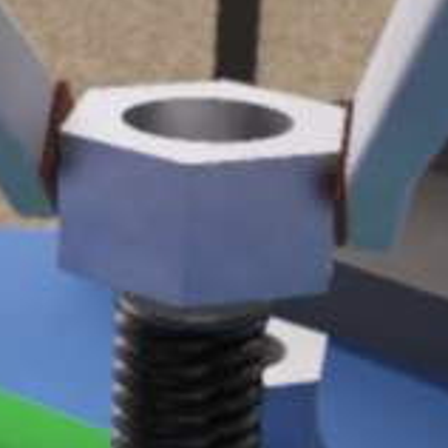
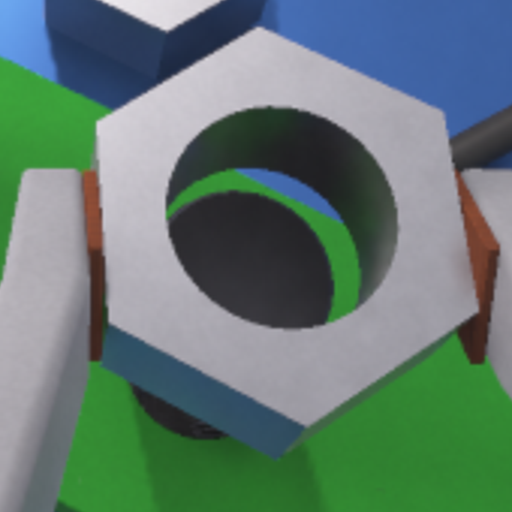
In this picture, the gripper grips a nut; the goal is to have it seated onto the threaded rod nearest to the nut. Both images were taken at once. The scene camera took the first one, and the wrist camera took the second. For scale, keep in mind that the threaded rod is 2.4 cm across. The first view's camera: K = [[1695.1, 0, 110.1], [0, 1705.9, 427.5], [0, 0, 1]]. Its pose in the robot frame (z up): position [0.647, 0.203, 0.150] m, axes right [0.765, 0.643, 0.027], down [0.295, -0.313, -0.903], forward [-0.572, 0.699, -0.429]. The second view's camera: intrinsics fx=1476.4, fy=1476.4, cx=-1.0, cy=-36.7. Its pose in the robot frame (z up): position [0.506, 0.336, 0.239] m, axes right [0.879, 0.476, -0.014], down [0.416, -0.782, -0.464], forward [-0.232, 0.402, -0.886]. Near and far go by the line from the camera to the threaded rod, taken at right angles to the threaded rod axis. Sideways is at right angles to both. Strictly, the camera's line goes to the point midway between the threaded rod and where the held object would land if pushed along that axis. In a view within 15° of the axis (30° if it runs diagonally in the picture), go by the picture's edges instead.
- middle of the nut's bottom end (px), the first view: (200, 255)
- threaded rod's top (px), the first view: (193, 293)
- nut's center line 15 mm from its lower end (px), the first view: (205, 156)
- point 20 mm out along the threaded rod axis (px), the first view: (200, 162)
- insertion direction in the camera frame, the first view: [-0.03, 0.90, 0.43]
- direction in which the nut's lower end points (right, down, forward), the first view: [-0.03, 0.90, 0.43]
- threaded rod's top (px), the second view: (240, 277)
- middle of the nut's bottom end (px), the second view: (254, 267)
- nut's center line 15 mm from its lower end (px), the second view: (273, 229)
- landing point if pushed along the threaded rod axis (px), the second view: (248, 281)
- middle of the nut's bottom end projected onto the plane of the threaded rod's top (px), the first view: (198, 295)
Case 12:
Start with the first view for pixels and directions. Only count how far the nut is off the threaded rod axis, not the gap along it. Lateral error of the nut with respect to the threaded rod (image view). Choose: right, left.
Right
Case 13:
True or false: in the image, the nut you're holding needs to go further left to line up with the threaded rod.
True
